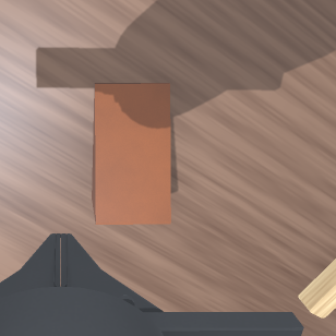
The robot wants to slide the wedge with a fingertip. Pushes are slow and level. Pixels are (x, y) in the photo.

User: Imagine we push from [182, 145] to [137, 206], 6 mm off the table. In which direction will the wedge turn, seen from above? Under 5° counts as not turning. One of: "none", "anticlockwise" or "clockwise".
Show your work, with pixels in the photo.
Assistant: In the photo, it goes mostly down.
The center of mass is at [129, 166].
The push's line passes right of the center of mass.
Pushing down, right of the center of mass, turns it clockwise.
Answer: clockwise
